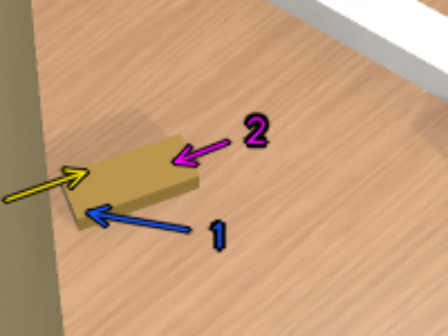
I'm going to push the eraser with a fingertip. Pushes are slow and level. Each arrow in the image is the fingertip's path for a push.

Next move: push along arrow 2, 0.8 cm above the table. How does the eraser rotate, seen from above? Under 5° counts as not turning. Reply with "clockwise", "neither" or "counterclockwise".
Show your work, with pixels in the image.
The push goes from (227, 142) to (175, 162).
In the image, it goes mostly left.
The center of mass is at (129, 181).
The push's line passes through the center of mass.
Pushing left, through the center of mass, slides it with almost no turn.
Answer: neither
